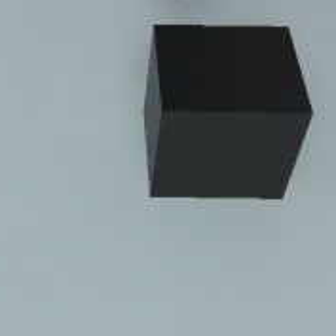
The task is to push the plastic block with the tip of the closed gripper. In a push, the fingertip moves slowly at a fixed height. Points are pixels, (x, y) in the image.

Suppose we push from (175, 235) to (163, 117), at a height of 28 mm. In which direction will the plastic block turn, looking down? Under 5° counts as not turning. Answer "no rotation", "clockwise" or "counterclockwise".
clockwise

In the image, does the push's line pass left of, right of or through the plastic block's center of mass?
Left of it

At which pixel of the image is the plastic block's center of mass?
(218, 112)

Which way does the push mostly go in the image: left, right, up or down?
up
